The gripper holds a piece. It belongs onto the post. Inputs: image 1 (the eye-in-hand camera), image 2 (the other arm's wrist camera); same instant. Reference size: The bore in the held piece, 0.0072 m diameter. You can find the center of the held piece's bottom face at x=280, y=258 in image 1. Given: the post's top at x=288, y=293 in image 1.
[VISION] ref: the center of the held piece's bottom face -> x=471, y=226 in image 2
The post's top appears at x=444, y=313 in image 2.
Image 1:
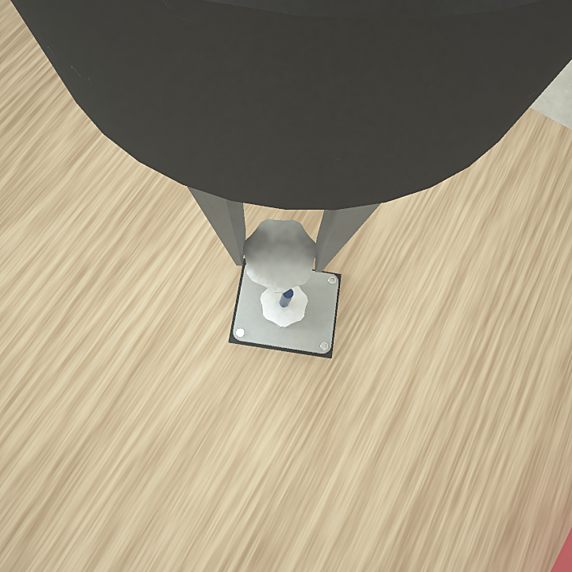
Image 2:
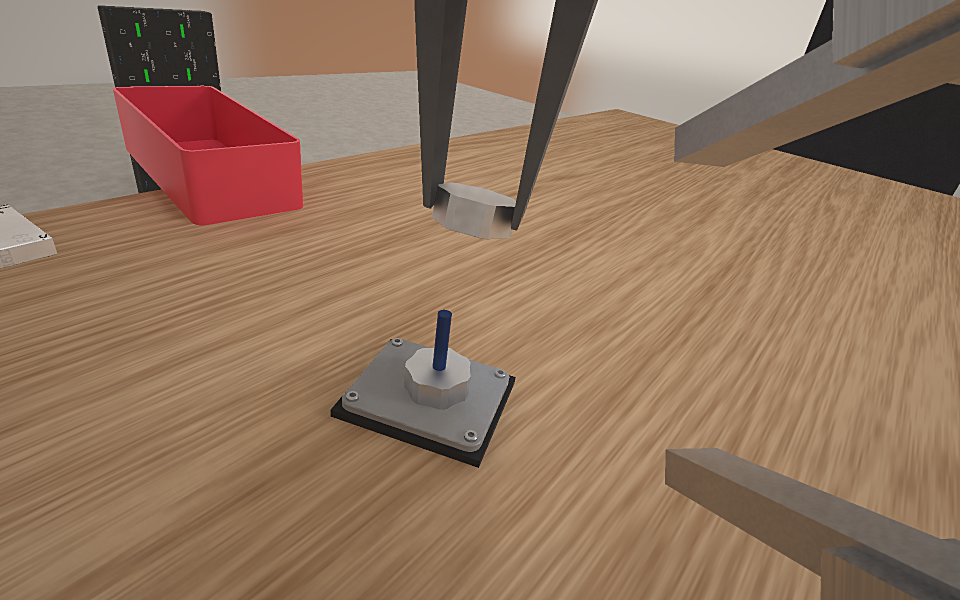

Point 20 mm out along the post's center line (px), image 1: x=291, y=285
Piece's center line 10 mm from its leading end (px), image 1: x=279, y=255
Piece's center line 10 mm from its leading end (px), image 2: x=477, y=203
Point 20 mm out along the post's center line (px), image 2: x=448, y=277
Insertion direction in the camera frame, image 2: [-0.12, 0.85, 0.51]
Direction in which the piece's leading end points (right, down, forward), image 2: [-0.23, 0.90, 0.36]
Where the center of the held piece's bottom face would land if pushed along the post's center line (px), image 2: x=459, y=324
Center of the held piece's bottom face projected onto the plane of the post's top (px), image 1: x=274, y=282
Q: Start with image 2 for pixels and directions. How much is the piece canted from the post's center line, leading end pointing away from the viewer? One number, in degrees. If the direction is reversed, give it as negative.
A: -9
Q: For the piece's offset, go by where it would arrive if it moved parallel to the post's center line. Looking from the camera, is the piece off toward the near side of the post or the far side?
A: Near side
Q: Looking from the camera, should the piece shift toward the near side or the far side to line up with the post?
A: Far side
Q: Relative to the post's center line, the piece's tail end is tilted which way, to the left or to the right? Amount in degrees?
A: Right, 6 degrees
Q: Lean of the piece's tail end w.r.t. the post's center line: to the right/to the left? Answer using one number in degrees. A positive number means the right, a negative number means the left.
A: 6
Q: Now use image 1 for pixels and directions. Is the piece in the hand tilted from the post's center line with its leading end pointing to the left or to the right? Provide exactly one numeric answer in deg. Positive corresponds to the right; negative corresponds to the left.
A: 5
